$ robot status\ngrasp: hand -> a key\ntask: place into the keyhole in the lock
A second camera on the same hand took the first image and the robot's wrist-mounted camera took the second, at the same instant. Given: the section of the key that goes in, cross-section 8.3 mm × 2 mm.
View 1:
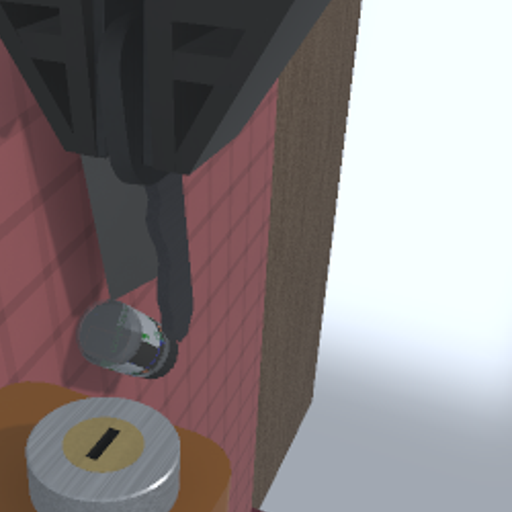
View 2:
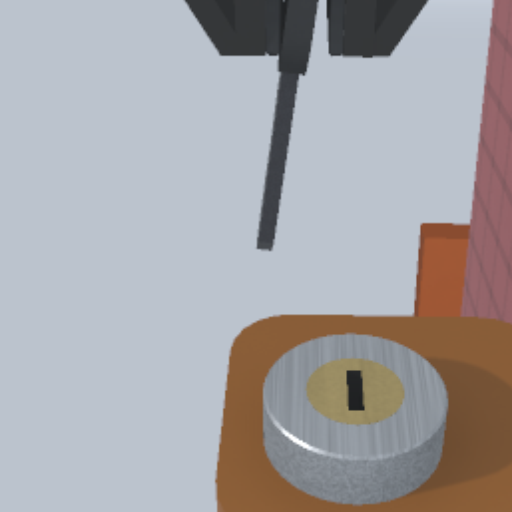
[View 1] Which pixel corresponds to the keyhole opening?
[103, 443]
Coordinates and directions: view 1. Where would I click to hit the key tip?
[178, 336]
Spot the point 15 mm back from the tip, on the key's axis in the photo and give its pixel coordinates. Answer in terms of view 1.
[168, 245]
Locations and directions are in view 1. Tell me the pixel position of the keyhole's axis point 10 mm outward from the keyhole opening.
[102, 398]
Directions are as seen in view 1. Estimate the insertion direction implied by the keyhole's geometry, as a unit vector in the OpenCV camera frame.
[0.00, 0.84, 0.55]
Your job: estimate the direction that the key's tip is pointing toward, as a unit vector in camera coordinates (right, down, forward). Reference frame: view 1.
[0.12, 0.86, 0.50]
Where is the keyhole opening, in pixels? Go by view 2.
[355, 390]
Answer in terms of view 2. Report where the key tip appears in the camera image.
[264, 244]
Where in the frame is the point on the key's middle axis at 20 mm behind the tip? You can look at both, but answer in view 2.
[284, 103]
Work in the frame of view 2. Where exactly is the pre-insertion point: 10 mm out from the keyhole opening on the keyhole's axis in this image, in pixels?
[358, 336]
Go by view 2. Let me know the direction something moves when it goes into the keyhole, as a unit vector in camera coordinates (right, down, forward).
[0.00, 0.84, 0.55]
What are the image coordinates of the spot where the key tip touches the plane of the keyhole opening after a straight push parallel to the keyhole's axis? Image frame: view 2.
[266, 394]
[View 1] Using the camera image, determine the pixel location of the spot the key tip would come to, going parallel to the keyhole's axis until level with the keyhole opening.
[173, 463]
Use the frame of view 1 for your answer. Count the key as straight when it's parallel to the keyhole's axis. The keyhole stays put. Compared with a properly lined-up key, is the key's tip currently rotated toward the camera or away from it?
The tip is rotated 3° toward the camera.
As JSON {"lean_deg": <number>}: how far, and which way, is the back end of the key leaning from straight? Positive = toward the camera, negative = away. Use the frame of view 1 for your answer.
{"lean_deg": -3}
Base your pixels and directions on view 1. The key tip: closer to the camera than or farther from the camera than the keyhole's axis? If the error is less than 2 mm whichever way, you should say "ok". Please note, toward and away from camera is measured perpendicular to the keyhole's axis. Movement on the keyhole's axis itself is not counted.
Closer
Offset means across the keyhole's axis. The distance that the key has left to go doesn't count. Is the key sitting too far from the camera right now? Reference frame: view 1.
No
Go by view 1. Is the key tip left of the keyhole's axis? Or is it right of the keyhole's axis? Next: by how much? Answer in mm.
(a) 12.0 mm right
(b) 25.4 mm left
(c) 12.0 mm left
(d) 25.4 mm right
a
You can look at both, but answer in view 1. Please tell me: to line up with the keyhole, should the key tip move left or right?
Left
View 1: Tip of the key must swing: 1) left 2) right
1
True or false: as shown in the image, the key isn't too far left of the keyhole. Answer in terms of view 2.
False
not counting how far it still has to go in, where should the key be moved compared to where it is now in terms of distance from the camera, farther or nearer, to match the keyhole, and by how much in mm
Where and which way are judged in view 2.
farther, 1.4 mm
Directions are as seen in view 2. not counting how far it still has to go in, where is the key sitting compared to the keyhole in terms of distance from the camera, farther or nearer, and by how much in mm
nearer, 1.4 mm
